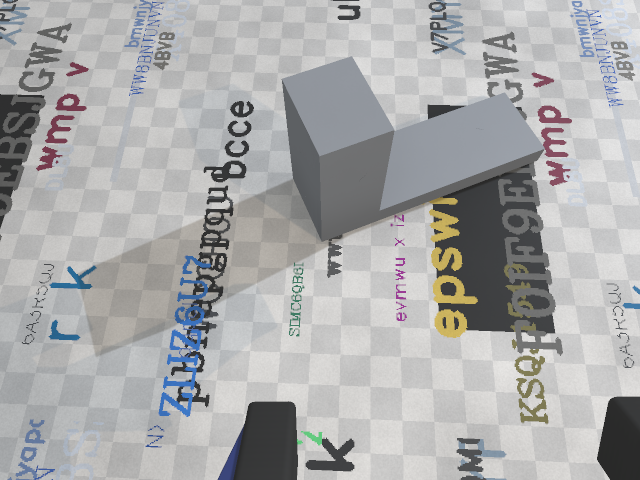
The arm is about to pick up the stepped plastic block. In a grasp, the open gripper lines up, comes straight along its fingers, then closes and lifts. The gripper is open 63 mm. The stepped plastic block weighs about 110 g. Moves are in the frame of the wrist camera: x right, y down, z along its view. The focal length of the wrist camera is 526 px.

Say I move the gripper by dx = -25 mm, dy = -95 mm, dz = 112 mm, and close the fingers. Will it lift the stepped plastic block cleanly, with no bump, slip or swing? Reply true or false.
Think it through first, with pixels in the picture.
Open fingertips: (248, 111) and (398, 108)
Their height above the table: 50 mm
Way in: clear.
The fingers overlap it by 38 mm from their tips.
Width at the pads: 39 mm
Once gripped, the pads press on it head-on.
Weight: about 110 g
Center of mass: (372, 156)
The pads can hold that.
Answer: true
